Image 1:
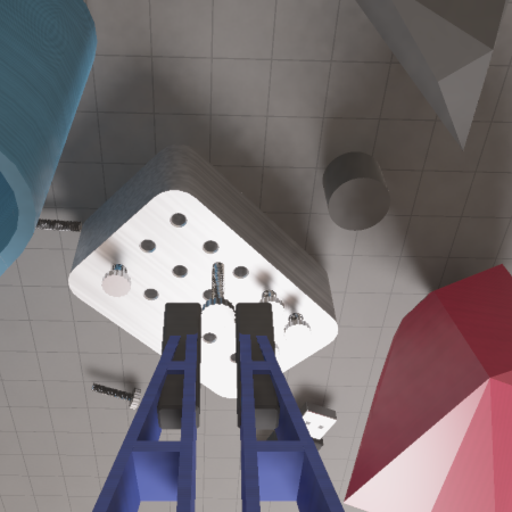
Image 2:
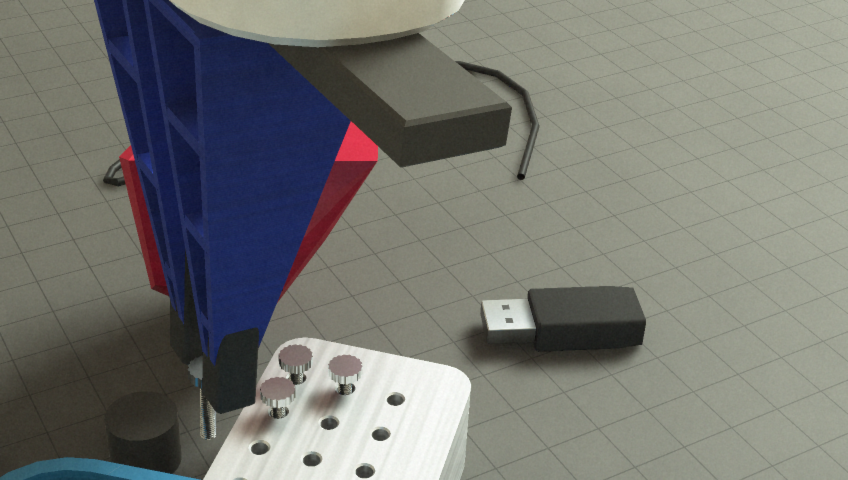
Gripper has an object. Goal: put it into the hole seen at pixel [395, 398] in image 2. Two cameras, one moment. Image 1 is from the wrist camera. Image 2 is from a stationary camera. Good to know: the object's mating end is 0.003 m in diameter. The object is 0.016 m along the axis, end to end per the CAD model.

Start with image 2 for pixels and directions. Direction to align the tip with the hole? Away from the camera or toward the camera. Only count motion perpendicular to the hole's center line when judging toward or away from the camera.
away
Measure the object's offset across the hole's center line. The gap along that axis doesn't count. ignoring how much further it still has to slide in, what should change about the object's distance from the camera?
make it farther
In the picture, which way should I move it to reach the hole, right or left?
right
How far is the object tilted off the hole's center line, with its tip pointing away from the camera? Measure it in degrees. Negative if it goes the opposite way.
-1
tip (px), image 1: [218, 266]
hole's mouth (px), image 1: [236, 358]
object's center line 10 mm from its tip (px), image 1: [218, 296]
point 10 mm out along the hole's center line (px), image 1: [237, 384]
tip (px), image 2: [208, 434]
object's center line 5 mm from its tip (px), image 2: [208, 414]
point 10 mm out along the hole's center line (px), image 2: [396, 362]
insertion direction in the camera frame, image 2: [-0.04, 0.82, 0.58]
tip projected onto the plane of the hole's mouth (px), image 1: [218, 230]
